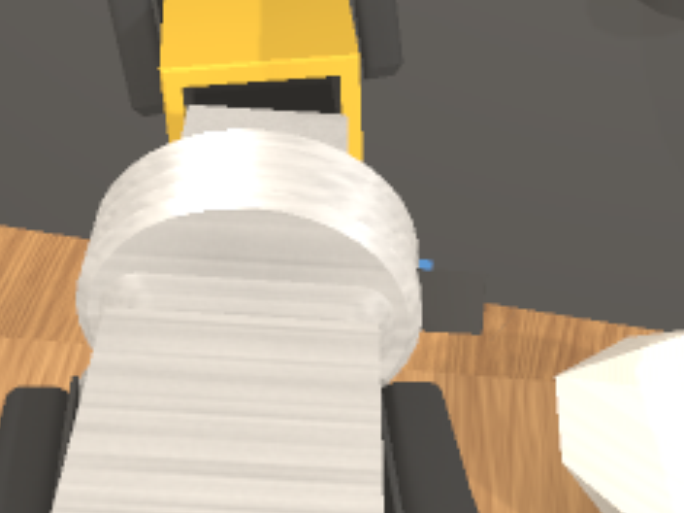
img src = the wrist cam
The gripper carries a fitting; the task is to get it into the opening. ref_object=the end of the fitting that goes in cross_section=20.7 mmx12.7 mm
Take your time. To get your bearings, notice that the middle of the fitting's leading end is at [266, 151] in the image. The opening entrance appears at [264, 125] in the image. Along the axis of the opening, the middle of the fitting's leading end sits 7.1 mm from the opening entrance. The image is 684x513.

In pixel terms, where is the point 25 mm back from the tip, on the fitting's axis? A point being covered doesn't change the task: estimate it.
[256, 250]
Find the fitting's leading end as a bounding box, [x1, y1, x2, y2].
[192, 104, 343, 195]
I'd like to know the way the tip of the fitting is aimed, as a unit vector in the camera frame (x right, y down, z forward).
[0.02, -0.62, 0.78]
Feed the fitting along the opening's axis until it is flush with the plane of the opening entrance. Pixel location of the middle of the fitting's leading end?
[264, 125]
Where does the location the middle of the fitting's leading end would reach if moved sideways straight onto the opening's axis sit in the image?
[266, 151]
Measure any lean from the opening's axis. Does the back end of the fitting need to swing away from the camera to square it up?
Yes
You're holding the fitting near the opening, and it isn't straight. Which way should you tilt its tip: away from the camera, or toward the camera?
toward
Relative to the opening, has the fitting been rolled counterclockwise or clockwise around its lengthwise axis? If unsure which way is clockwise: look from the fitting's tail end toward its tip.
Clockwise
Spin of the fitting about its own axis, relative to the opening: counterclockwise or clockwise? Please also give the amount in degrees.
6.3 degrees clockwise
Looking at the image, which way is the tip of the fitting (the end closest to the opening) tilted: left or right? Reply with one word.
right
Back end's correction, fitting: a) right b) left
a
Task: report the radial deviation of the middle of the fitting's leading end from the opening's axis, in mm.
0
